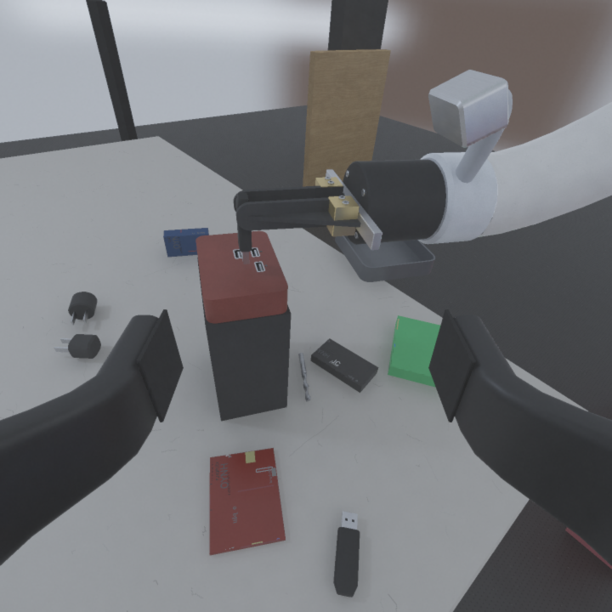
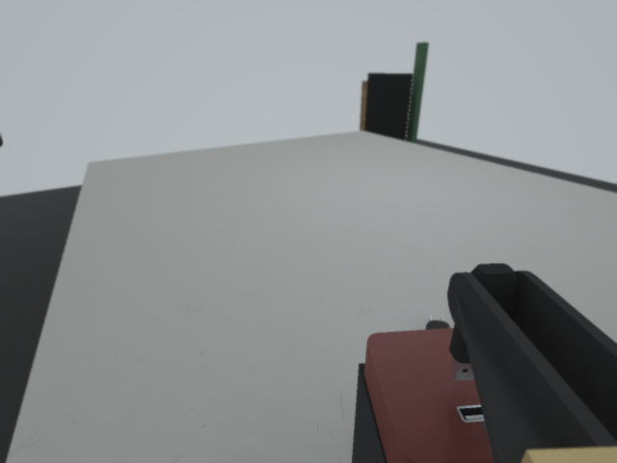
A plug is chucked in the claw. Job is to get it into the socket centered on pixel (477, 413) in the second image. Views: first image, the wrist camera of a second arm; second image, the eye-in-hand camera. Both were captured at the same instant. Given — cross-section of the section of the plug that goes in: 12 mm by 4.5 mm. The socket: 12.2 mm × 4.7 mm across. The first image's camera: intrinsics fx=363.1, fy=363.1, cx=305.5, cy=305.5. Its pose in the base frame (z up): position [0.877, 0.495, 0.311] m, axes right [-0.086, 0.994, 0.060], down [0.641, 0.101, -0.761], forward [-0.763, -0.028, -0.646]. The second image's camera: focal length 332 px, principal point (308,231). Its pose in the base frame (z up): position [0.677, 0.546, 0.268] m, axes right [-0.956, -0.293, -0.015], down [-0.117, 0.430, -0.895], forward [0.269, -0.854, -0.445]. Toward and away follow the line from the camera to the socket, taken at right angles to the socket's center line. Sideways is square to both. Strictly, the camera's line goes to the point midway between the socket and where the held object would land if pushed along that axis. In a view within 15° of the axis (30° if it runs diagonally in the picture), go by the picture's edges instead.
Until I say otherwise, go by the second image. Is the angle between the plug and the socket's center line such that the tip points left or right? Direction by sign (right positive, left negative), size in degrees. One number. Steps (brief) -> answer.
Tip at (466,375)
50 mm back along its center line: (493,272)
If it were straight, that would be at (495,271)
The difference has a component of 1.2 px left
At about 3.41 px/mm, that's 1.2 / 3.41 = 0.4 mm
Its rear end leans asin(0.4 / 50) = 0° that way
So: 0

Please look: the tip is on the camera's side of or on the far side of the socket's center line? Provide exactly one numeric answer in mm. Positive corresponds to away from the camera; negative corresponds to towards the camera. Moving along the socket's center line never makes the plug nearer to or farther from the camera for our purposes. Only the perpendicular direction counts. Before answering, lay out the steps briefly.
The second image: tip at (466,375), socket at (477,413)
The first image: tip at (245,259), socket at (259,266)
Let g be the gap along the axis, d the offset away from the second image's camera, and s the offset to the right in the second image
s ≈ -7.1 mm
In the second image it looks 11.1 mm out along the axis: 0.65 g + 0.76 d + 0.03 s = 11.1
In the first image it looks -10.6 mm across the axis (right is positive): -0.87 d + 0.49 s = -10.6
Solving: g = 7.8 mm, d = 8.2 mm
So: 8.2

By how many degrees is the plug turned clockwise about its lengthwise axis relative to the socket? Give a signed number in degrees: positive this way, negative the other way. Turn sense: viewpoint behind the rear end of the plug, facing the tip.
3

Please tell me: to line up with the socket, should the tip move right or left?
Right

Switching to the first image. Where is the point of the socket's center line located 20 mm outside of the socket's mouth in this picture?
(259,244)

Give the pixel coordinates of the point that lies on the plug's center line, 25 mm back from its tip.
(244,231)

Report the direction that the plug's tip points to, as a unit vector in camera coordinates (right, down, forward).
[-0.07, 0.75, 0.66]

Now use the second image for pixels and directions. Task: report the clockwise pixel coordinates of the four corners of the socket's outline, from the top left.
(458,408), (489,406), (495,417), (464,420)

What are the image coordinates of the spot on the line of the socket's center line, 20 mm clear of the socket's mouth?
(488,377)

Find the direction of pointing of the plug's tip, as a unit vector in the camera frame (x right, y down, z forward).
[0.03, 0.89, 0.46]

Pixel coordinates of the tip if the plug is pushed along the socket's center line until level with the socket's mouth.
(462,388)

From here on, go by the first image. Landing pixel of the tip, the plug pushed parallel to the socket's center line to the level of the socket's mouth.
(246,268)
